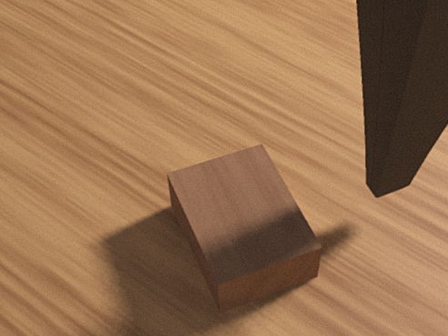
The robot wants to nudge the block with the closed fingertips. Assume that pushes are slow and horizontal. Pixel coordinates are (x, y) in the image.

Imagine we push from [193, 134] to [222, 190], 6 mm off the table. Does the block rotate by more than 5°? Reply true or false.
false

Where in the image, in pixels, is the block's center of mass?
[241, 224]
